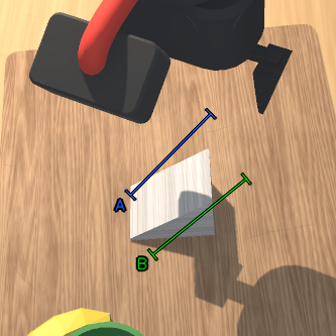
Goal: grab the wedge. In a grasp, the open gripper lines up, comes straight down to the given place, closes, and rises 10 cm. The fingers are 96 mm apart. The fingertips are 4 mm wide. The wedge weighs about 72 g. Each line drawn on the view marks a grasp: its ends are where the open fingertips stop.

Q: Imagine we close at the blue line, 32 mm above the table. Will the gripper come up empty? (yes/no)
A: yes
